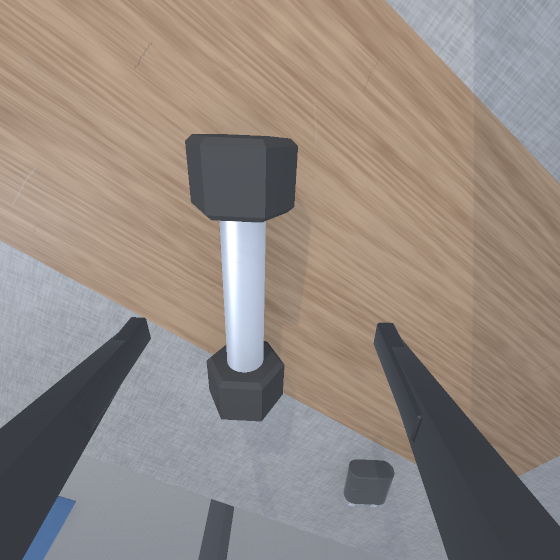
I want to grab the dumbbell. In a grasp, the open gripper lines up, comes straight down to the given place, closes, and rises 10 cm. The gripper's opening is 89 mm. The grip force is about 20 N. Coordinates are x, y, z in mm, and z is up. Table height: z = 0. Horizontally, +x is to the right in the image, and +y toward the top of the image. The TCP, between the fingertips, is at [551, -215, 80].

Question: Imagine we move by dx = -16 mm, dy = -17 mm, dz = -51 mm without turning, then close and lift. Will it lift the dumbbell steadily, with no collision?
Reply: No.
